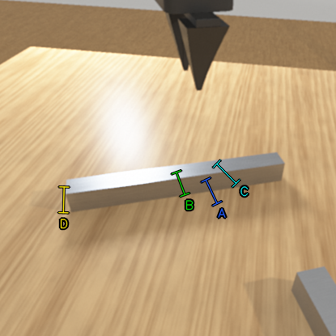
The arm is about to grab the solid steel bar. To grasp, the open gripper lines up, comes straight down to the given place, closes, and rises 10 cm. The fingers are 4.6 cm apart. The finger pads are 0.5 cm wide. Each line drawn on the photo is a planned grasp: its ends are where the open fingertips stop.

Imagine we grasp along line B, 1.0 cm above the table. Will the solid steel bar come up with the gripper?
Yes.
